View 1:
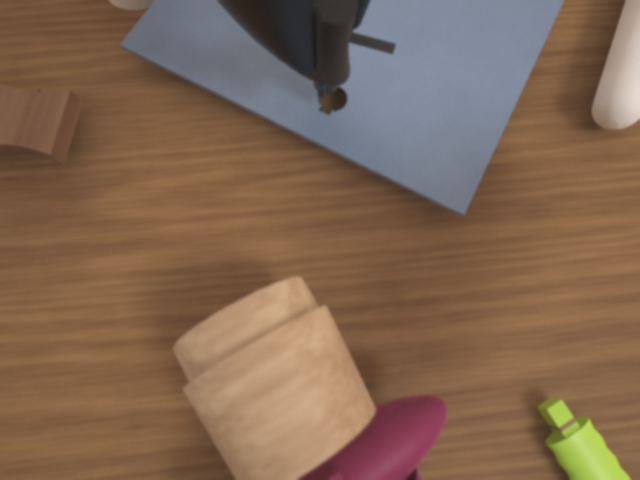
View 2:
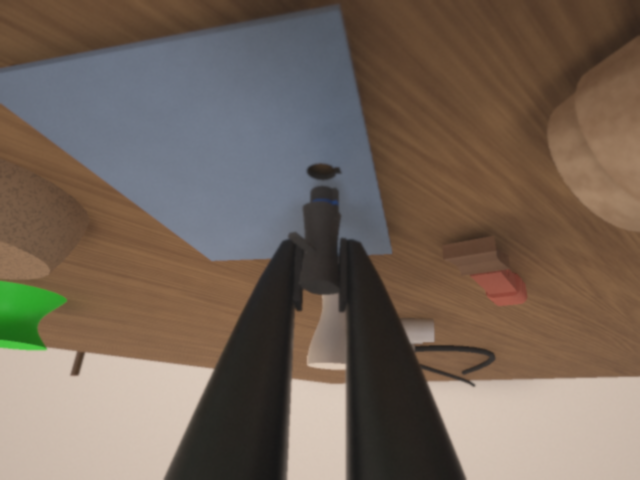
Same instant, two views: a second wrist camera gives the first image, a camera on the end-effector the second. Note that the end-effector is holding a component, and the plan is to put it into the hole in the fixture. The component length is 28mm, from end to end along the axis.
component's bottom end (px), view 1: (325, 83)
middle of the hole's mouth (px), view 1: (332, 98)
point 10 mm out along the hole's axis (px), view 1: (334, 75)
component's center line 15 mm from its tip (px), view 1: (326, 46)
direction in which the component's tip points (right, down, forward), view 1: [0.00, 0.22, 0.97]
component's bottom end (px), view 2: (322, 191)
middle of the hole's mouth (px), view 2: (321, 172)
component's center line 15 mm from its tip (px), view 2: (321, 240)
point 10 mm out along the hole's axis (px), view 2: (319, 203)
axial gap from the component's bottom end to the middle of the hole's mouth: 0.005 m
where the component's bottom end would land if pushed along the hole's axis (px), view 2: (323, 176)
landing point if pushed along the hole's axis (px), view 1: (325, 94)

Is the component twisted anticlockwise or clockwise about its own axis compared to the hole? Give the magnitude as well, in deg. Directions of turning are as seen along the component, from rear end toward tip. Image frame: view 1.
11° anticlockwise

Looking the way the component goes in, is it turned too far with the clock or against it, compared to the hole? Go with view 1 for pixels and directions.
Against it

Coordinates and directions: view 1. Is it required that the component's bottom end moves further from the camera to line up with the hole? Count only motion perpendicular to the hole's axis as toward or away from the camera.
no

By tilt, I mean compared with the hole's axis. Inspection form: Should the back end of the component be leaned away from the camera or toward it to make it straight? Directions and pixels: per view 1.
The back end should be leaned 2° away from the camera.

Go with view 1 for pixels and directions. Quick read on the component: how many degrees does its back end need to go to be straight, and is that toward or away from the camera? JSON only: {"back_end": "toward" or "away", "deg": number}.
{"back_end": "away", "deg": 2}

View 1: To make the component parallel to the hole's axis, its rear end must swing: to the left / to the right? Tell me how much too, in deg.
1° right
